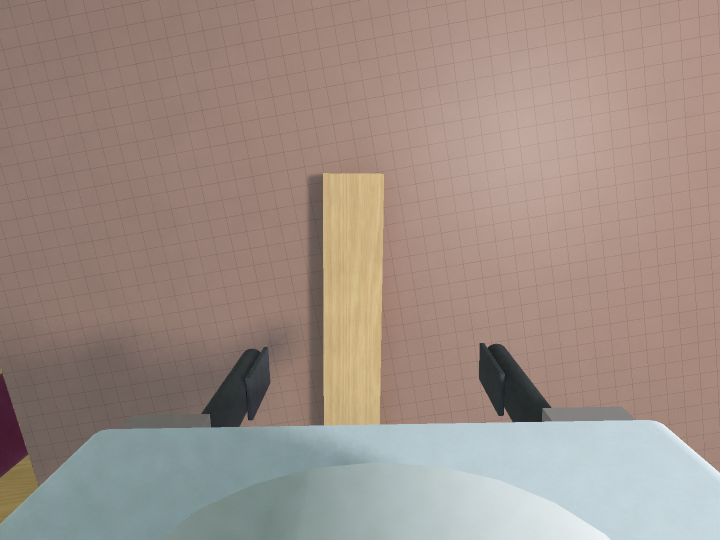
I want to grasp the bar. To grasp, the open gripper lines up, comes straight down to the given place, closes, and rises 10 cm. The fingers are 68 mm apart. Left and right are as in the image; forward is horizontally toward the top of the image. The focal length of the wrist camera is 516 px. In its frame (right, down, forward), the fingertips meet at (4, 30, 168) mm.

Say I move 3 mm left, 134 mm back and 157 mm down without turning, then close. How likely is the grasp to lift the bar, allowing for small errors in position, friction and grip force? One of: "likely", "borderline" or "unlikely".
likely
